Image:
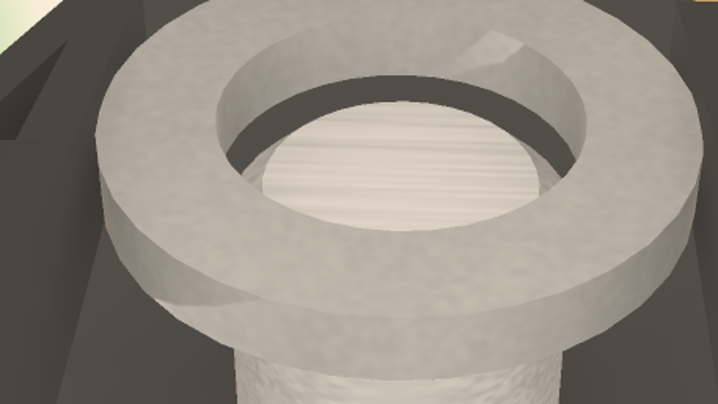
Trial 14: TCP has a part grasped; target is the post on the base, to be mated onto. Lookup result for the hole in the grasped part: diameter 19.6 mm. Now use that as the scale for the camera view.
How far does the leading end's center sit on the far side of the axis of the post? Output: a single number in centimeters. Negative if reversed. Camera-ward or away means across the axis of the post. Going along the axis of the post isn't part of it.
+0.02

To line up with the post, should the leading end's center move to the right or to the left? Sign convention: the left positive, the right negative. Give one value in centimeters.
0.00

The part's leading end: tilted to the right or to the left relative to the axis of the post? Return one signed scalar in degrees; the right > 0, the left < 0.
0

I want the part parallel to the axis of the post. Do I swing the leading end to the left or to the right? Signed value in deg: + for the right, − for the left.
0

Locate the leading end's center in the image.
(401, 175)

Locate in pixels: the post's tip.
(401, 180)

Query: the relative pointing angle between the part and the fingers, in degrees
88 degrees

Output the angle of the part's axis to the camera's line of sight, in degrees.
53 degrees

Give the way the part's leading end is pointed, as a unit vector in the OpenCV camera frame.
[-0.04, 0.84, 0.54]

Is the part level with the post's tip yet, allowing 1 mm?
Yes

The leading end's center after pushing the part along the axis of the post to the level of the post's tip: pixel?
(401, 179)

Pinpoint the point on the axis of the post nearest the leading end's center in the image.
(401, 177)

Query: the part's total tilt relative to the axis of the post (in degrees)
0 degrees
